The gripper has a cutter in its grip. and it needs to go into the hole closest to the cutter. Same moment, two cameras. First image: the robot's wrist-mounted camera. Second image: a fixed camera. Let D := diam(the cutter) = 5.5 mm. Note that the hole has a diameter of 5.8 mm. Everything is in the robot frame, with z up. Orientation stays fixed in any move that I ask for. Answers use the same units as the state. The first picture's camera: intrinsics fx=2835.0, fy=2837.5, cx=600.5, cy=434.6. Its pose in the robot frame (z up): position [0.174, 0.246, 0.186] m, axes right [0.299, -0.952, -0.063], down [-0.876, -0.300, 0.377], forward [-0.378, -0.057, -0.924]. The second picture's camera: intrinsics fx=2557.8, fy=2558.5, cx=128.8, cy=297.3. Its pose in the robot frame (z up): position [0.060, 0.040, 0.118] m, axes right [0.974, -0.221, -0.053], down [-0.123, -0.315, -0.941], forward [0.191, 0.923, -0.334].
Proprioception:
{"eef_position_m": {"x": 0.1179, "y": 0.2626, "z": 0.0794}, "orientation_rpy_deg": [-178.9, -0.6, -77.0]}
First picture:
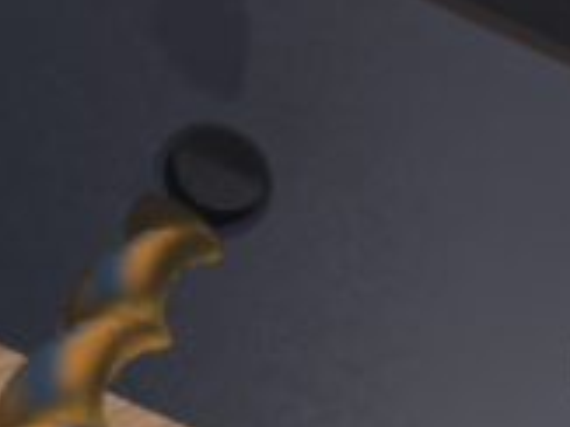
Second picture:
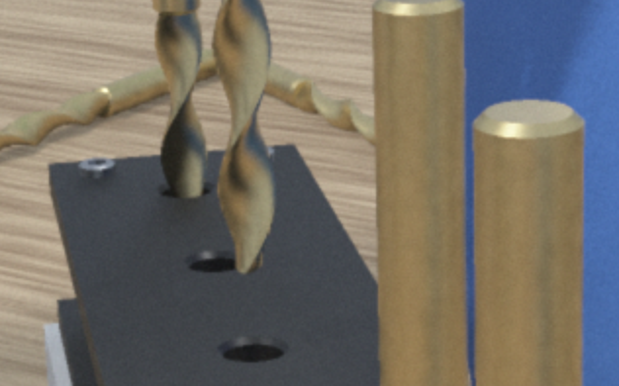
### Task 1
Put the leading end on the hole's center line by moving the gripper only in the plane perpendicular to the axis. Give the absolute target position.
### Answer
{"x": 0.1179, "y": 0.2625, "z": 0.0794}
